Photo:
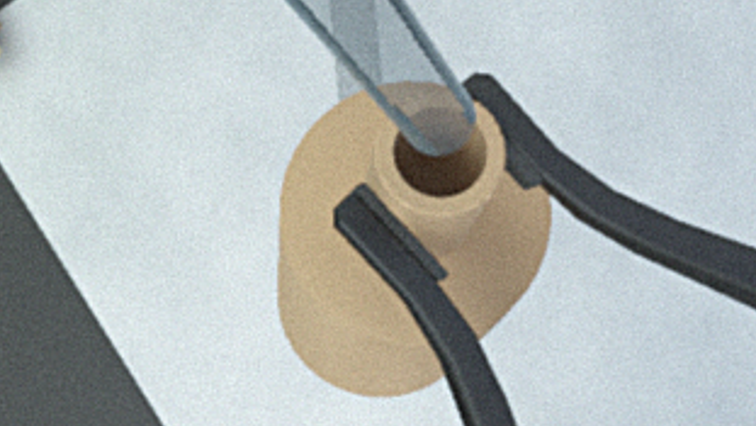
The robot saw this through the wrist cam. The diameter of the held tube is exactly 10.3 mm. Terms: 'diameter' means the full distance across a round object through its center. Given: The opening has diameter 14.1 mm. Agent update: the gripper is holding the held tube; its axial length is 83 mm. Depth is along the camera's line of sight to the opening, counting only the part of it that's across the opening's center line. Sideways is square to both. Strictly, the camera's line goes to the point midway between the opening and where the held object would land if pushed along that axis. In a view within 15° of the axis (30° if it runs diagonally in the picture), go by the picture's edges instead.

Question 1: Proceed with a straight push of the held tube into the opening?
No. Tilt the held tube's rear end 18.1° right and 8.7° away from the camera, pivoting on its tip. Shift the held tube 1.8 mm right. Then slide it straight in.
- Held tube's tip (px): (439, 119)
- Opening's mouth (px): (440, 152)
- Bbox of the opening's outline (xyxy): [392, 106, 487, 198]
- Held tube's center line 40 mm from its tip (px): (360, 17)
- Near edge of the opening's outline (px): (423, 194)
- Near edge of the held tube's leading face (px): (427, 154)
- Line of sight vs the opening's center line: 18.6°
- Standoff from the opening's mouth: 10.7 mm
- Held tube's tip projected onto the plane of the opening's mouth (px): (430, 142)
